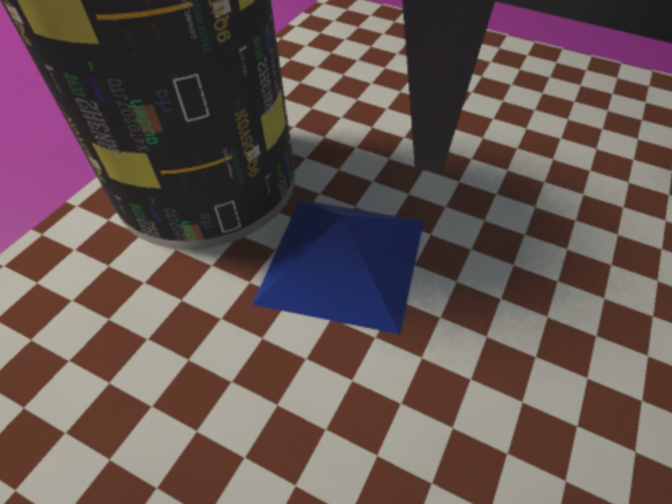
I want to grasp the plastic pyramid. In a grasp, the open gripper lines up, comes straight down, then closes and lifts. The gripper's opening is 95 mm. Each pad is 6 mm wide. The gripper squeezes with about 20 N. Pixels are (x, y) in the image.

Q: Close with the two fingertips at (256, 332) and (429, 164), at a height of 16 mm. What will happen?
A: It slips out of the fingers as they lift.
